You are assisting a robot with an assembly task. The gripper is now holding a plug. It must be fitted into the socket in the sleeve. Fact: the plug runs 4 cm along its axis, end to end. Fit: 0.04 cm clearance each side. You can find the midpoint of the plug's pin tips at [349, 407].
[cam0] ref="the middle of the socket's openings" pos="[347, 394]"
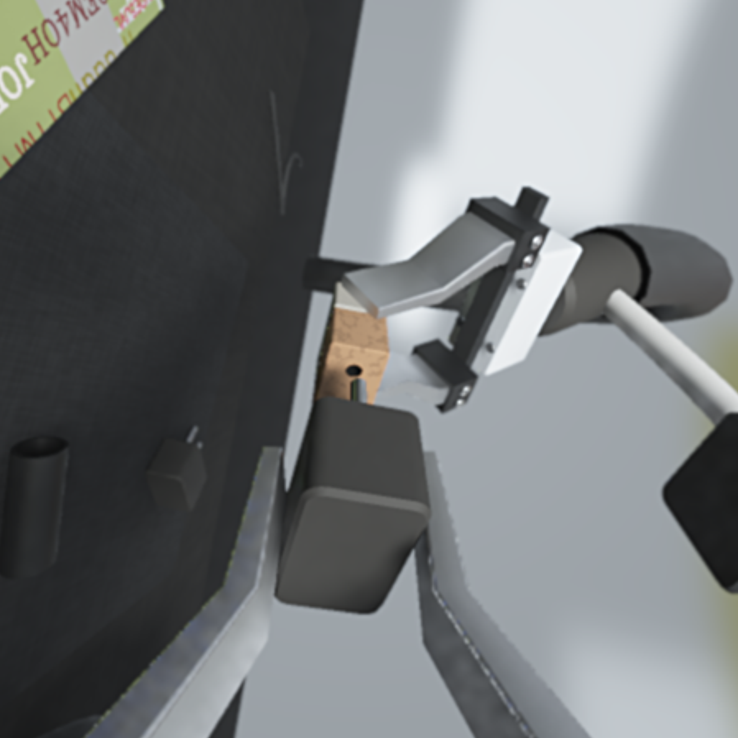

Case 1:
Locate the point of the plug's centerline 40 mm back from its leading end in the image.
[345, 561]
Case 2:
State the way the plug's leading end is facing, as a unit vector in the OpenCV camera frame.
[0.01, -0.50, 0.87]
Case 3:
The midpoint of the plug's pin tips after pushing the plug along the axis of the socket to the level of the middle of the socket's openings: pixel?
[350, 378]
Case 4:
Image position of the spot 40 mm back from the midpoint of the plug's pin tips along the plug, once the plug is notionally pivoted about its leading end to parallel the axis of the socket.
[345, 561]
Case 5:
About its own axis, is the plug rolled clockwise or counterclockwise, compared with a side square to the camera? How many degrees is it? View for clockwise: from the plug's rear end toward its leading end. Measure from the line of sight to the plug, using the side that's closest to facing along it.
clockwise, 13°
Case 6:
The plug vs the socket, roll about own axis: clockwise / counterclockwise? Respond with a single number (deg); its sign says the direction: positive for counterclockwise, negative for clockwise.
-1
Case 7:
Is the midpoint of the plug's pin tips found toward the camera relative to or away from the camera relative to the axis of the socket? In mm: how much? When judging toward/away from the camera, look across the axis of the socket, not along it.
toward, 6 mm
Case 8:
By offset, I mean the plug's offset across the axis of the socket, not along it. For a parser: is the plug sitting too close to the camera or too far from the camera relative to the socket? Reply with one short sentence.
It is too close to the camera.
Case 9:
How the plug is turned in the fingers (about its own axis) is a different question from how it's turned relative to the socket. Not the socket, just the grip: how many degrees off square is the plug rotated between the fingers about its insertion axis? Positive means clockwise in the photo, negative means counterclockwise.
13°
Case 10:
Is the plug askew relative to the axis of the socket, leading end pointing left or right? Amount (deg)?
0°
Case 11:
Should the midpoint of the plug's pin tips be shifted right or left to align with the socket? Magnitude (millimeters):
left, 1 mm
